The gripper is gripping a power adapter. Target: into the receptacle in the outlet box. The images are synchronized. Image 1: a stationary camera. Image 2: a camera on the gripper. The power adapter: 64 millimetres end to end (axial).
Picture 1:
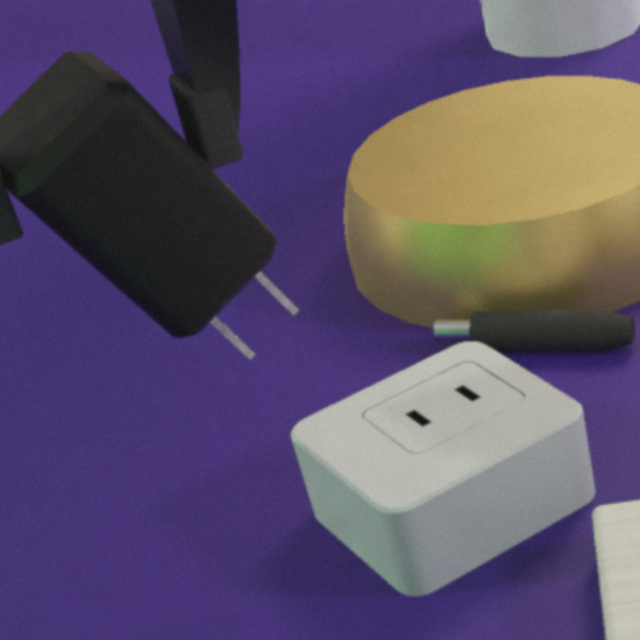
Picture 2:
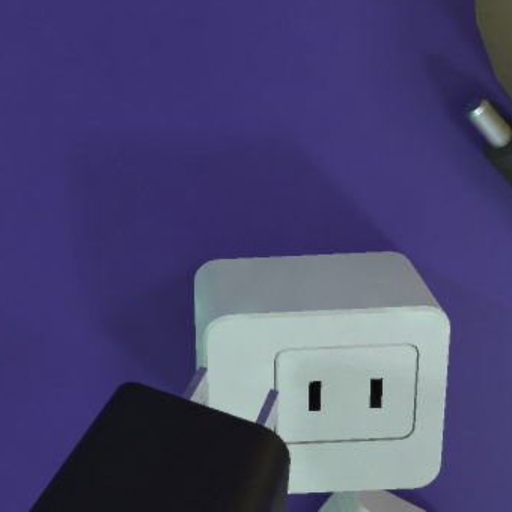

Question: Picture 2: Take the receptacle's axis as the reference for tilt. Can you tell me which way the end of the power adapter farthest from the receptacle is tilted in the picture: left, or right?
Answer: Left
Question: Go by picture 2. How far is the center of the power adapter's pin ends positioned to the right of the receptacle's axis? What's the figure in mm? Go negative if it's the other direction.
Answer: -19.1
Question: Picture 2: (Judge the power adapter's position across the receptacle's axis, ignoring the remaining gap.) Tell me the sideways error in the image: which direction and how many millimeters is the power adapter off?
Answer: Left, 19.1 mm
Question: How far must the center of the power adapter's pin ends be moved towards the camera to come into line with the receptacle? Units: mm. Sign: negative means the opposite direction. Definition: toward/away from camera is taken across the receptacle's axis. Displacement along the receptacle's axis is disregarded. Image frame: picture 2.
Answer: -25.8
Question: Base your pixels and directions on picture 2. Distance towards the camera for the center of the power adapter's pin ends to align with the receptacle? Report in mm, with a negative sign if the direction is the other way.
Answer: -25.8
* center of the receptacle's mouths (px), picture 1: (443, 405)
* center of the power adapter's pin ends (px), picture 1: (269, 330)
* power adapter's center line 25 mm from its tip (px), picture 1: (189, 252)
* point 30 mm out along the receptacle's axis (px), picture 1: (415, 281)
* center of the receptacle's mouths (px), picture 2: (345, 394)
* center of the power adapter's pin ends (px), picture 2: (238, 392)
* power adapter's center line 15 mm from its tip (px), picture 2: (208, 451)
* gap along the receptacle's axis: 22.4 mm
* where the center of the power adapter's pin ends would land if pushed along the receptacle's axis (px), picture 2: (222, 316)
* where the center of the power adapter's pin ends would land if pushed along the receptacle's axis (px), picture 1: (296, 419)
